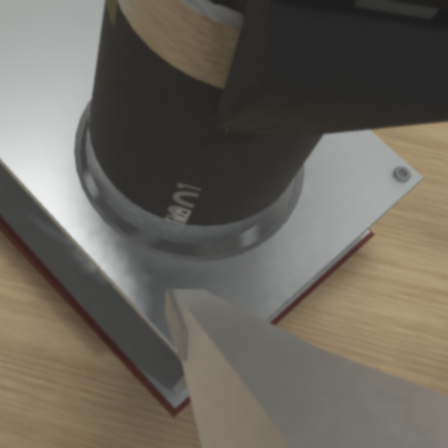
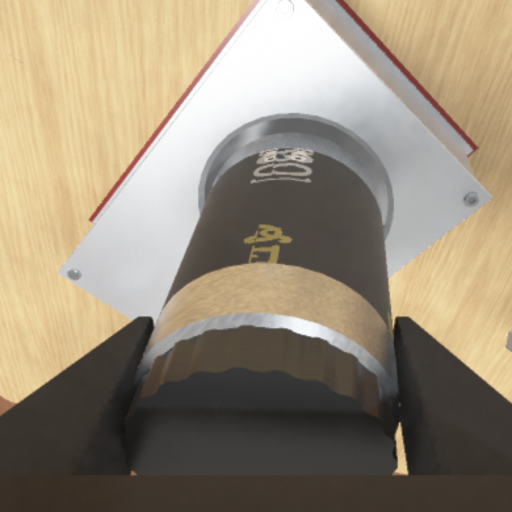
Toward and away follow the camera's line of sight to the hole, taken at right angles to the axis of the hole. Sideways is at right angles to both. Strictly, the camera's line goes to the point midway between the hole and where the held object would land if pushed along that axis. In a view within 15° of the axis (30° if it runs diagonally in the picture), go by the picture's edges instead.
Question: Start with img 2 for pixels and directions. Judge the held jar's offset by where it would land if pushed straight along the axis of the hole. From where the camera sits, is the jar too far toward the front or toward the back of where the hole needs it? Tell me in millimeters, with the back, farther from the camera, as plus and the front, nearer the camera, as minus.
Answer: +1.1 mm
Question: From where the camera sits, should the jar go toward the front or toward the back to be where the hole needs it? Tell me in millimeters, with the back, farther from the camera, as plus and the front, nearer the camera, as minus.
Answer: -1.1 mm
